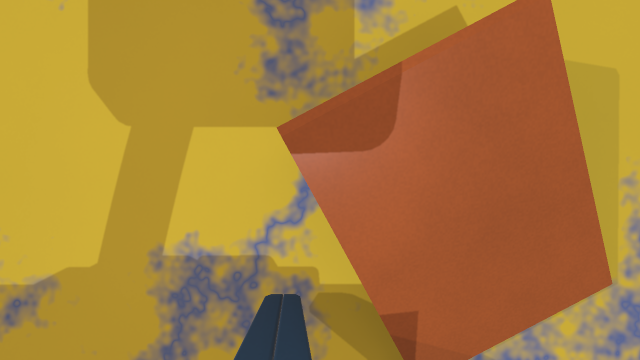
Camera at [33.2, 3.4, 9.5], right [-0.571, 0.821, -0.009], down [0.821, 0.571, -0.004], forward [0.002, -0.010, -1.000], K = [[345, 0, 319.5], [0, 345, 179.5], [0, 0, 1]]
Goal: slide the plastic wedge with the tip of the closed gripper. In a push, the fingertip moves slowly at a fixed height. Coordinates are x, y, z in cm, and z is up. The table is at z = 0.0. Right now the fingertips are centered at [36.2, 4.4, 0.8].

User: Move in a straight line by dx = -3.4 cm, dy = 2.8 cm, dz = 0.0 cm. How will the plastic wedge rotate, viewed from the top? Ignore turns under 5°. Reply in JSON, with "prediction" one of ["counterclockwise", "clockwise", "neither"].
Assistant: {"prediction": "counterclockwise"}
